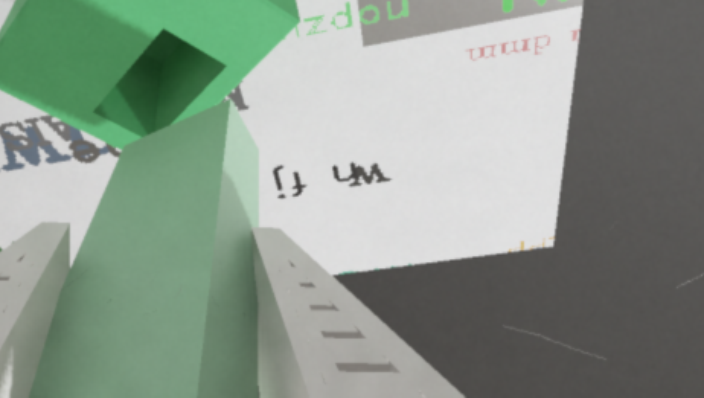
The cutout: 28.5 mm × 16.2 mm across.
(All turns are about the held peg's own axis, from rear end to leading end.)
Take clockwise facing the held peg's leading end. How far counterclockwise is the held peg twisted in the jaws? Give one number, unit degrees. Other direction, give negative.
-30.6
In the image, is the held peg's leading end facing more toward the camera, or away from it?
Away
